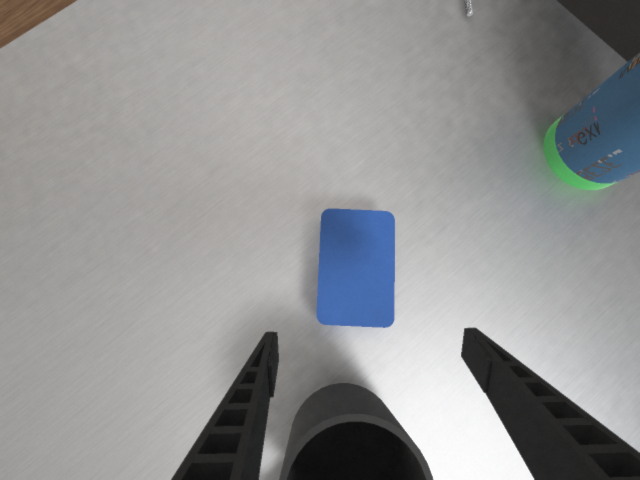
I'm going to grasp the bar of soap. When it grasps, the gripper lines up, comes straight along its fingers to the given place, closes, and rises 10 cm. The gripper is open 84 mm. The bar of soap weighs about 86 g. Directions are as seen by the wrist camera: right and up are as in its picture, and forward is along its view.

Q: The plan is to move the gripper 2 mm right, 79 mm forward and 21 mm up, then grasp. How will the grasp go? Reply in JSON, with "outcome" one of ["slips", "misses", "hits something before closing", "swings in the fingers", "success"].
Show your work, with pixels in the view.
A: Open fingertips: (295, 280) and (419, 277)
Their height above the table: 33 mm
Way in: clear.
Between the pads: nothing. They close 6 mm short of it.
Answer: {"outcome": "misses"}
